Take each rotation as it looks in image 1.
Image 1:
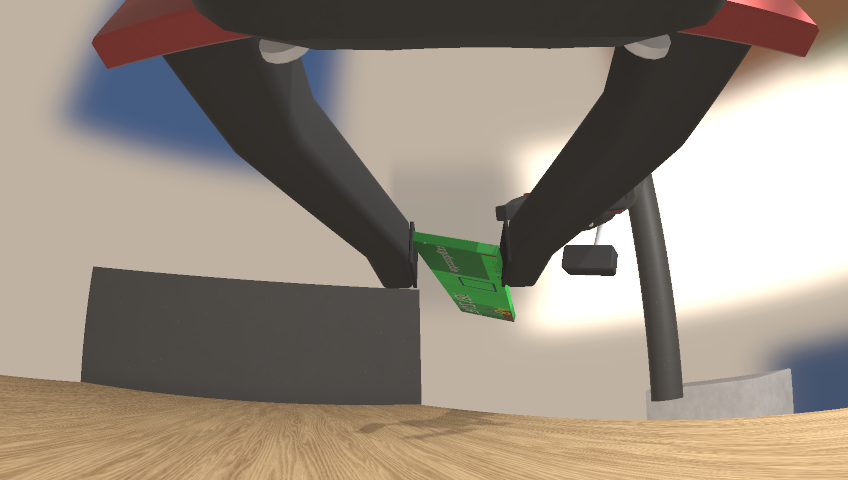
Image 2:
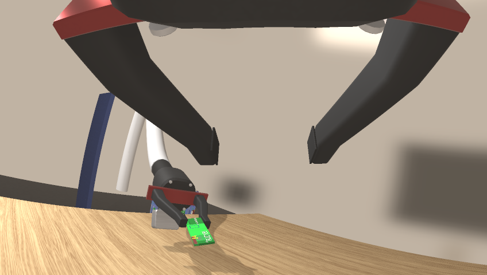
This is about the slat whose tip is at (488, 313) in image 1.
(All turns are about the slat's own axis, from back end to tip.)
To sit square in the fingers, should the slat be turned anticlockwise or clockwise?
Anticlockwise
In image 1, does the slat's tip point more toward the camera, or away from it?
Away
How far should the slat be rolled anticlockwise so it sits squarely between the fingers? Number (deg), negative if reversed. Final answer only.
15
